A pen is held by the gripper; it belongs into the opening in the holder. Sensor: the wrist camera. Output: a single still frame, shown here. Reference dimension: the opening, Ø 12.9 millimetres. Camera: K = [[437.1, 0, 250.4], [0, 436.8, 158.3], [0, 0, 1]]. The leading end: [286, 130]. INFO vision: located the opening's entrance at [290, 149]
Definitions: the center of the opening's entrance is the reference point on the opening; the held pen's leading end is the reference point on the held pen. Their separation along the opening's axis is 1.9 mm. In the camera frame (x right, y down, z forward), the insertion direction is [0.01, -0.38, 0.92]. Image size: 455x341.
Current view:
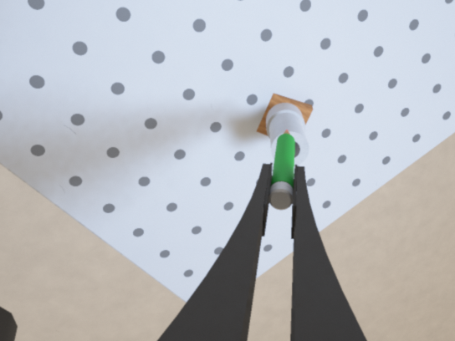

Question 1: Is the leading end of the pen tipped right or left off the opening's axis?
right
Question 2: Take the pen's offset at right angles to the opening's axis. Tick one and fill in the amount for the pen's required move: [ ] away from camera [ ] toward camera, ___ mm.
Away from camera, 13.8 mm
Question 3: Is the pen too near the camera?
Yes
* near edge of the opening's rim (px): [288, 140]
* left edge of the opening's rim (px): [280, 151]
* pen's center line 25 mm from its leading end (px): [285, 145]
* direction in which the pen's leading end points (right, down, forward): [0.11, -0.40, 0.91]
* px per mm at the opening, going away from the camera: 1.5
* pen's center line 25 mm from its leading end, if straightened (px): [289, 144]
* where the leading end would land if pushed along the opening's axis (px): [286, 129]
